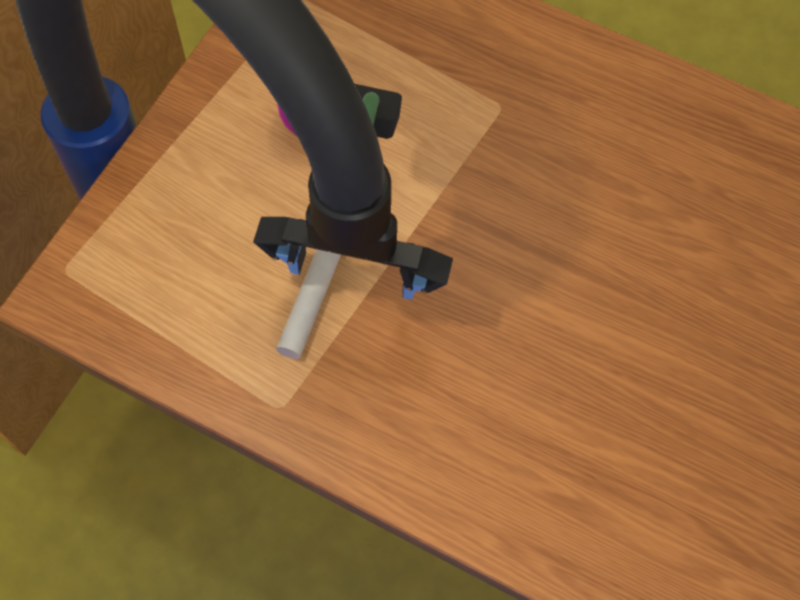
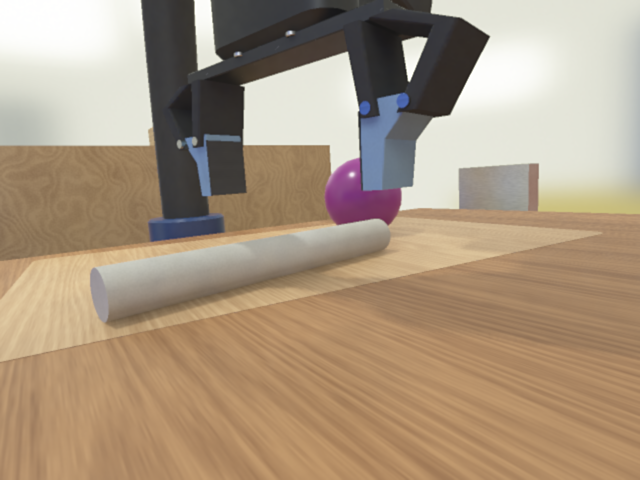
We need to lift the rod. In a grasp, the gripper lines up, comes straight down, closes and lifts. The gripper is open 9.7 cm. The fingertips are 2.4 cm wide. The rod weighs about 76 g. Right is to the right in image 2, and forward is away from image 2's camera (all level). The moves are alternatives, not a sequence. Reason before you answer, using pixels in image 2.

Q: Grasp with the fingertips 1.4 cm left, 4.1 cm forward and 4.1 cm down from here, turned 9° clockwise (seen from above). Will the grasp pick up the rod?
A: Open fingertips: (238, 253) and (332, 272)
Their height above the table: 0.9 cm
Way in: clear.
The fingers overlap it by 1.5 cm from their tips.
Width at the pads: 2.5 cm
Once gripped, the pads press on it head-on.
Weight: about 76 g
Center of mass: (276, 256), 0.2 cm horizontally from the middle of where it's gripped
The pads can hold that.
Answer: Yes

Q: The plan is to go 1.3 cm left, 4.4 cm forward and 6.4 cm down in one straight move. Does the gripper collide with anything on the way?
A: Path of the gripper's tip: (291, 192) to (282, 296)
Height above the table: 5.0 cm to -1.4 cm
After 6.2 cm, a finger hits the table at (246, 266).
Answer: Yes.

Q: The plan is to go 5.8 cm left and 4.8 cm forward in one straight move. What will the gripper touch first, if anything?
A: Path of the gripper's tip: (291, 192) to (199, 195)
Height above the table: 5.0 cm to 5.0 cm
Nothing is in the way.
Answer: Nothing

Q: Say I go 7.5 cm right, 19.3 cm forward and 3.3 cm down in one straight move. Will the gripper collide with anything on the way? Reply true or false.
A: Path of the gripper's tip: (291, 192) to (386, 216)
Height above the table: 5.0 cm to 1.6 cm
After 14.6 cm, a finger hits the ball at (331, 197).
Answer: true

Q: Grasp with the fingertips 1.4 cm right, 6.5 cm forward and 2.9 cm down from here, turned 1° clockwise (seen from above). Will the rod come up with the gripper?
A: Open fingertips: (274, 230) and (388, 237)
Their height above the table: 2.0 cm
Way in: clear.
The fingers overlap it by 0.3 cm from their tips.
They meet a corner or a slope.
That's too steep for friction to hold.
Answer: No.

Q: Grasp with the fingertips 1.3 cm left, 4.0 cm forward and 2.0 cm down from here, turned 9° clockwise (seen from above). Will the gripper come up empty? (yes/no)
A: Open fingertips: (236, 222) and (331, 230)
Their height above the table: 3.0 cm
Way in: clear.
Between the pads: nothing. They close 0.6 cm short of it.
Answer: yes
